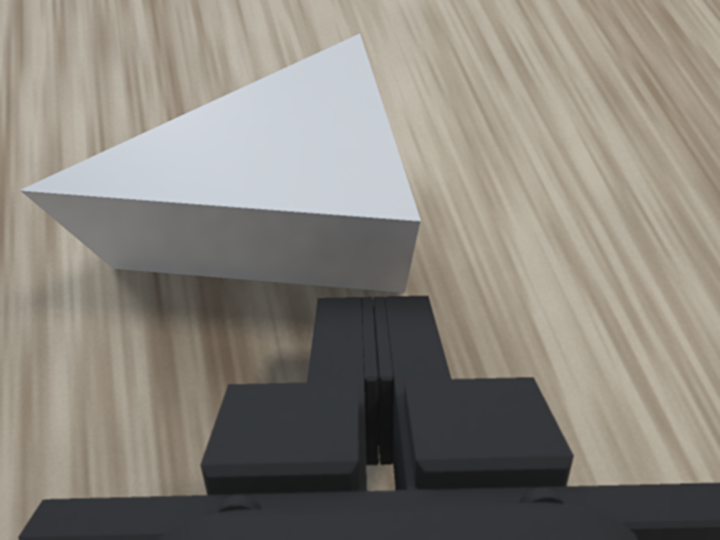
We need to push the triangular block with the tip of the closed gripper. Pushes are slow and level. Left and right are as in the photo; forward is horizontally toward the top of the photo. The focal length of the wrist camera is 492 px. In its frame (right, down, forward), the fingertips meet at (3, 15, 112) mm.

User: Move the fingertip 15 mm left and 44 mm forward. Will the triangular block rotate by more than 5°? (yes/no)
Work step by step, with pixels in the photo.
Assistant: The push goes from (373, 335) to (313, 172).
In the photo, it goes mostly up.
The center of mass is at (284, 192). Projected to the push's height, it's at (286, 202).
The push's line passes right of the center of mass.
Pushing up, right of the center of mass, turns it counterclockwise.
Answer: yes
